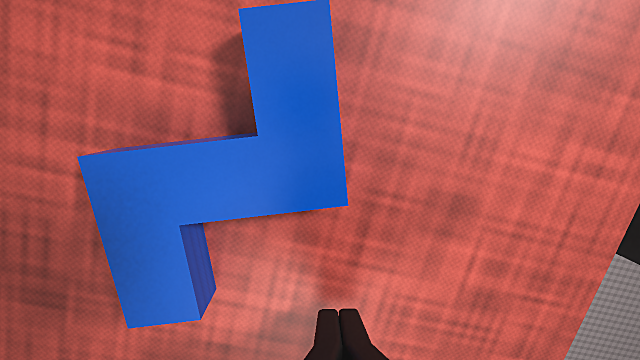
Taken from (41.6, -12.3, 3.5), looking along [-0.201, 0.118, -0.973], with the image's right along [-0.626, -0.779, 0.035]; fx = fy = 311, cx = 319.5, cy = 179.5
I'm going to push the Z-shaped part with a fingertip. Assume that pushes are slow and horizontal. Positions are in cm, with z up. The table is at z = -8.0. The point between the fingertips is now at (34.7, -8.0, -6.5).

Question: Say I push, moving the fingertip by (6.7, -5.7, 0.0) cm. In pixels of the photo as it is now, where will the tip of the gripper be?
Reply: (350, 82)

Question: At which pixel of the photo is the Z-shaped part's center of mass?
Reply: (225, 175)

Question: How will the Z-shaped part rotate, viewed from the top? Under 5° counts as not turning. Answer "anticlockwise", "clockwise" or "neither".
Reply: anticlockwise
